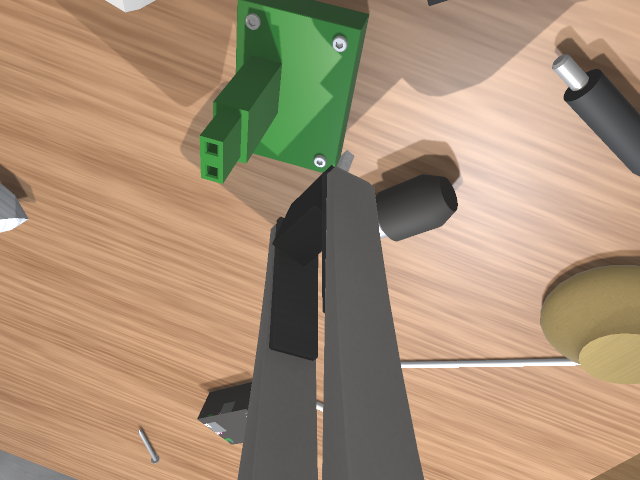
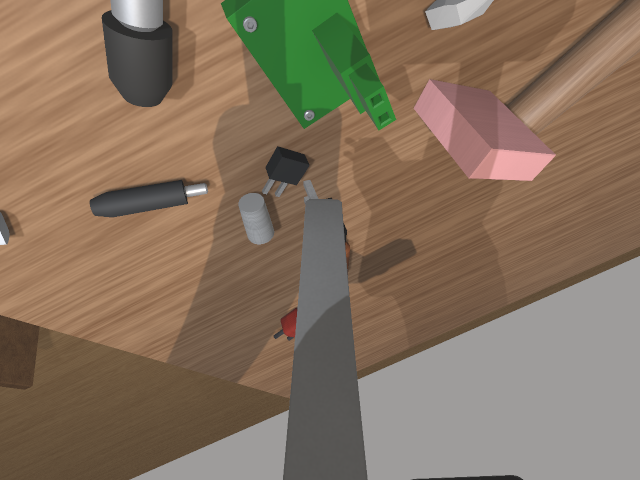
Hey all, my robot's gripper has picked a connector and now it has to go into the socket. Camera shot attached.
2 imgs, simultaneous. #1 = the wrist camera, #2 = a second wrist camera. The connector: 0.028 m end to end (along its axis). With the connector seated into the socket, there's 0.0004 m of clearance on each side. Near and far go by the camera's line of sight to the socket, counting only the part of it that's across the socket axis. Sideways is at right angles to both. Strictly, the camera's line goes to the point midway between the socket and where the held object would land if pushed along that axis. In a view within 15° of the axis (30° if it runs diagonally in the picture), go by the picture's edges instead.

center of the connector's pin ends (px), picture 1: (338, 164)
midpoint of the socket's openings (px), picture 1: (211, 160)
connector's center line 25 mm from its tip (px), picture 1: (311, 230)
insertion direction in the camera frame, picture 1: [0.26, -0.67, 0.70]
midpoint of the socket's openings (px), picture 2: (381, 109)
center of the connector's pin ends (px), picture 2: (307, 190)
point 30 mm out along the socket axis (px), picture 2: (425, 172)
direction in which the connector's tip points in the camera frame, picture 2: [-0.31, -0.78, 0.54]
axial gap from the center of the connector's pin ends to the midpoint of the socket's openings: 2.0 mm
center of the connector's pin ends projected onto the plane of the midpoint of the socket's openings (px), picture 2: (305, 187)
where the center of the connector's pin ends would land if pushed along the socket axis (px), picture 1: (340, 160)
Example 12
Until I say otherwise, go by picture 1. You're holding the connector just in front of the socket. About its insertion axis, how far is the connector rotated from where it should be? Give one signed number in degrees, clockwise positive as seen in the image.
+28°
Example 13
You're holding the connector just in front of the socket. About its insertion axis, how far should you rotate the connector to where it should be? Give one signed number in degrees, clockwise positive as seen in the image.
-28°
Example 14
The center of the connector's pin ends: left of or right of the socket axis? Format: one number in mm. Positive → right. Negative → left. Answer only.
29.4
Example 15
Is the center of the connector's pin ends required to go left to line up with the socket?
yes
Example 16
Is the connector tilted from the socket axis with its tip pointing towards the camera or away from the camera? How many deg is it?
0°
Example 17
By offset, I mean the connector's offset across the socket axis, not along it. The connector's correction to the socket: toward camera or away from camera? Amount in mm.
Away from camera, 22.5 mm.
